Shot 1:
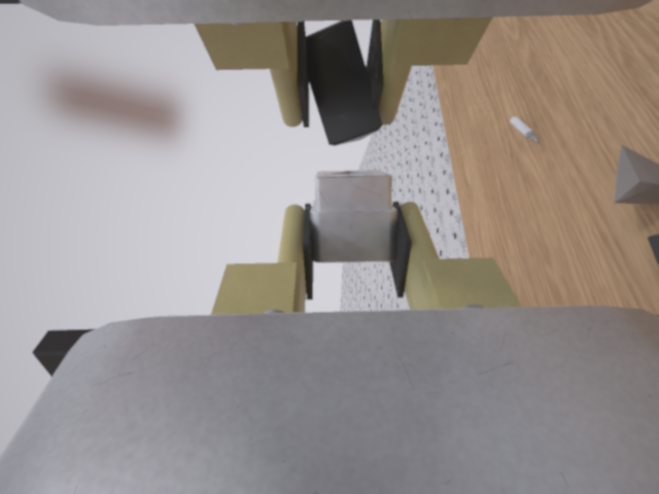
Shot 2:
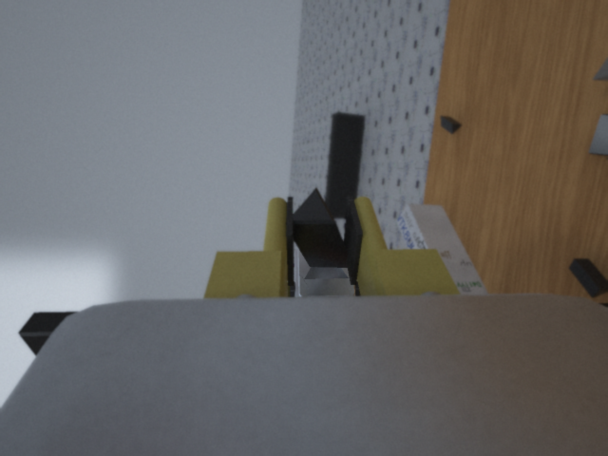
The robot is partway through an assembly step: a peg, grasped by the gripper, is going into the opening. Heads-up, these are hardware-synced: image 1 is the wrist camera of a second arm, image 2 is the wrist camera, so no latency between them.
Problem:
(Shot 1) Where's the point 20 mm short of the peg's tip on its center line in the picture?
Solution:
[336, 69]

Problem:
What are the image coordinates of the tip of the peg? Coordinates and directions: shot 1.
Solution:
[357, 138]

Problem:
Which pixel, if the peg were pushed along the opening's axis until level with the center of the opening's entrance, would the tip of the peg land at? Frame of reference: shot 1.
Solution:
[357, 172]

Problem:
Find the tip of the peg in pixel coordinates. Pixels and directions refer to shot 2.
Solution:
[333, 257]

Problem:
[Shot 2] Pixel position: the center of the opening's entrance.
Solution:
[325, 266]

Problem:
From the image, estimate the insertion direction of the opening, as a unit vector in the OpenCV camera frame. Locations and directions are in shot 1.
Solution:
[0.02, 0.96, 0.26]

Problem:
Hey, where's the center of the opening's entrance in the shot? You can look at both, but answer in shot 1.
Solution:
[350, 172]

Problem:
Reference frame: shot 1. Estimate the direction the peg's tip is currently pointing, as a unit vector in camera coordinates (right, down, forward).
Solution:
[0.31, 0.94, 0.17]

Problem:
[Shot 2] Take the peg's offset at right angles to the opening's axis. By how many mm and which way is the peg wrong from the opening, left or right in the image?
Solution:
2 mm right

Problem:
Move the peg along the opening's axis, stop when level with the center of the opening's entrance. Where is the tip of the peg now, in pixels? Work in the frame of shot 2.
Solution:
[330, 267]

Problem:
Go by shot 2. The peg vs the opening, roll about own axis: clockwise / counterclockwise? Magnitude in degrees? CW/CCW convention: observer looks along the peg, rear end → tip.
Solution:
11° clockwise

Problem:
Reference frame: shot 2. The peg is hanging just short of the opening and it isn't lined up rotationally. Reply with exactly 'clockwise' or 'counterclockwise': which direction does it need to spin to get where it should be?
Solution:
counterclockwise

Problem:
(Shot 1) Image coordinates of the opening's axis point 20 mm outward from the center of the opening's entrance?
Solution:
[350, 101]

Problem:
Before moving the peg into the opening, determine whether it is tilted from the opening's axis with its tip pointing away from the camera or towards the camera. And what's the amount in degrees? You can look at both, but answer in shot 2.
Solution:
1° towards

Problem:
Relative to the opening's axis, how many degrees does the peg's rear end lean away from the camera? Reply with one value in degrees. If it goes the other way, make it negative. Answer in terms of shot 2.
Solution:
+1

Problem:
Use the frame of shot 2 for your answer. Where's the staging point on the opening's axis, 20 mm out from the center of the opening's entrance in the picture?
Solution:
[329, 244]

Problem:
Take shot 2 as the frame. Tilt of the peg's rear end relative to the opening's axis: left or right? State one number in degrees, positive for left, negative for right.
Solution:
+18

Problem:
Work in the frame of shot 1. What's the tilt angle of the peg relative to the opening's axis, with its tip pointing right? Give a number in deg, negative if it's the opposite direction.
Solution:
+17

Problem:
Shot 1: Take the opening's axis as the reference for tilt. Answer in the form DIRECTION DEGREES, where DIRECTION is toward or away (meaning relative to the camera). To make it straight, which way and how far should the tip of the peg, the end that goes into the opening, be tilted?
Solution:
away 4
